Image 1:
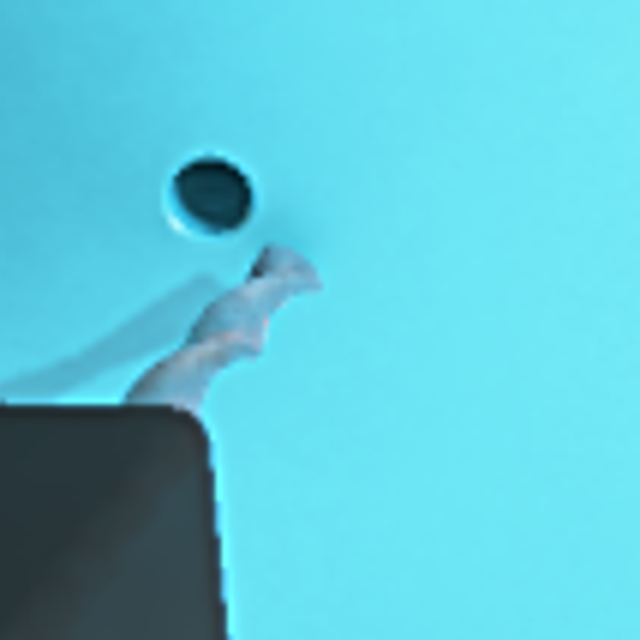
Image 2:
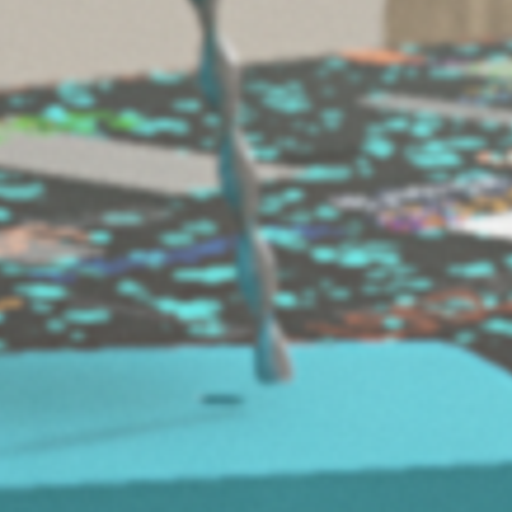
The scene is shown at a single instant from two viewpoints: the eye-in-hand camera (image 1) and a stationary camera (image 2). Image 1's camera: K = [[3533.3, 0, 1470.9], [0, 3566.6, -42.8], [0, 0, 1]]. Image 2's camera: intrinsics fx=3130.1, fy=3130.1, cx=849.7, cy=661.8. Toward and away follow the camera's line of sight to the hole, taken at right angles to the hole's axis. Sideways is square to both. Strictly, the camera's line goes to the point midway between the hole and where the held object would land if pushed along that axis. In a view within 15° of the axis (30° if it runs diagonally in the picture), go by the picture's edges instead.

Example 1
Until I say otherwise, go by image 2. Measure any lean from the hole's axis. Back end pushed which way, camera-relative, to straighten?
Away from the camera.
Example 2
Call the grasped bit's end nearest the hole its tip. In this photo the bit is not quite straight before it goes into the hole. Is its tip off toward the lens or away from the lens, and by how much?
Away from the lens, 3°
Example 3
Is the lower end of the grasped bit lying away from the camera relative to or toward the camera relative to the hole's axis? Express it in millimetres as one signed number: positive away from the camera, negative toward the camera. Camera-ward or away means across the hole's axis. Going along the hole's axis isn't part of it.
-1.5
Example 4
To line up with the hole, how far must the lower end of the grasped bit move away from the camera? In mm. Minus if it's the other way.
1.5
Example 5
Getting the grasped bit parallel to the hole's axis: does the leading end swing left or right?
Left
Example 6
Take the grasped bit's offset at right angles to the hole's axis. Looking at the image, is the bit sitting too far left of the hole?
No
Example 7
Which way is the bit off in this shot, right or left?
It's off to the right.
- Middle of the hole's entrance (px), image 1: (209, 198)
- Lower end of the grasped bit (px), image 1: (293, 267)
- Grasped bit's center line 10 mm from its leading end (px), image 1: (213, 354)
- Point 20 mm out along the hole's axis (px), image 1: (134, 374)
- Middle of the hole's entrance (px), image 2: (220, 399)
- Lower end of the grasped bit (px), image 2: (275, 381)
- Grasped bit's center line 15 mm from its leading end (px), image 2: (240, 191)
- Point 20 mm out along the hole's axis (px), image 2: (223, 140)
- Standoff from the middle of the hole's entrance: 1.9 mm
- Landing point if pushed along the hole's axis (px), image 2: (275, 405)
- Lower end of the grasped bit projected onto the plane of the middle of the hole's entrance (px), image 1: (299, 252)
